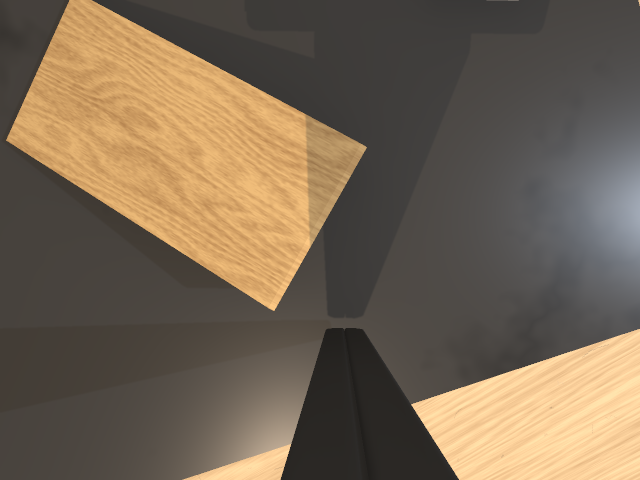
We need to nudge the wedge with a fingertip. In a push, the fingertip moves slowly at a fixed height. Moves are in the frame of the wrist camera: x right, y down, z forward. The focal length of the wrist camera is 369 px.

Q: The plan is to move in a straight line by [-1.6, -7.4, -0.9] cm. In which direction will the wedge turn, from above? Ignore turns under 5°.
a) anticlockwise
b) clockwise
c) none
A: a

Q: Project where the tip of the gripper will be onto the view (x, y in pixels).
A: [299, 124]

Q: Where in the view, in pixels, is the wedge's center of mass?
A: [215, 167]

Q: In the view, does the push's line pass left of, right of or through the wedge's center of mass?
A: Right of it
